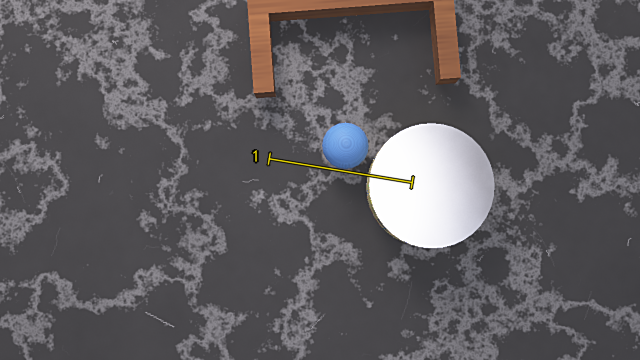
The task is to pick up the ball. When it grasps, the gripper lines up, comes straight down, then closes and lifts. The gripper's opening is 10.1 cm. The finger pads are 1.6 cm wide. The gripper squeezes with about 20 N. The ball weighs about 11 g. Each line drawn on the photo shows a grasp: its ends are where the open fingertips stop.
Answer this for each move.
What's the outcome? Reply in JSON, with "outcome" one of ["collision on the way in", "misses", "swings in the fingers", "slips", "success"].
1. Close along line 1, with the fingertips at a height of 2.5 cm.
{"outcome": "collision on the way in"}
